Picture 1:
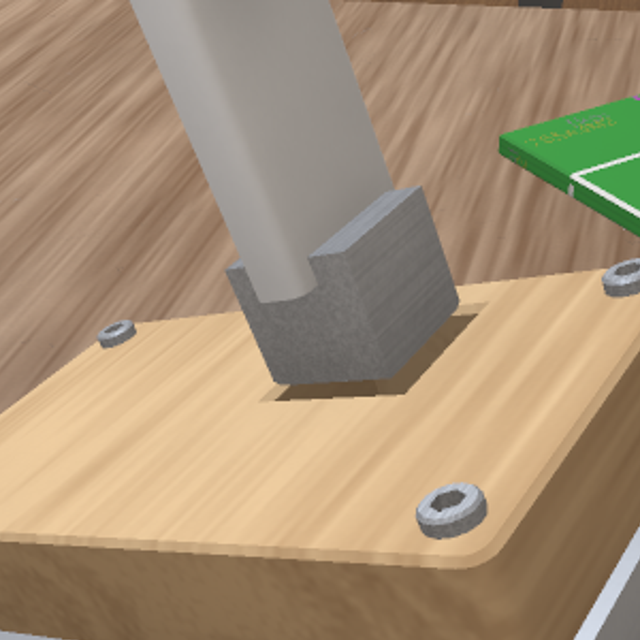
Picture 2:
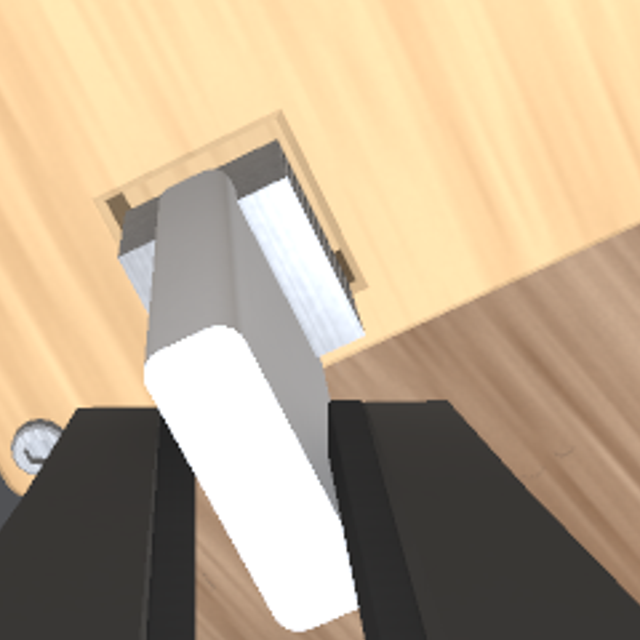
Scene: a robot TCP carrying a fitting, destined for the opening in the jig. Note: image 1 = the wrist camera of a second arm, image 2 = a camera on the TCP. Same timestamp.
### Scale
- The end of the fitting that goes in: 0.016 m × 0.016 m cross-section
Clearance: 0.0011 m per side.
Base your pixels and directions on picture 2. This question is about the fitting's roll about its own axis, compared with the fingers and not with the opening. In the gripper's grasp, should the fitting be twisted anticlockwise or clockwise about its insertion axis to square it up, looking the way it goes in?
Clockwise
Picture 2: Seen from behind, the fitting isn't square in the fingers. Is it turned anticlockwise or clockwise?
anticlockwise
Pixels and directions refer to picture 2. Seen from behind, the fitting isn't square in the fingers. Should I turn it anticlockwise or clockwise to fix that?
clockwise
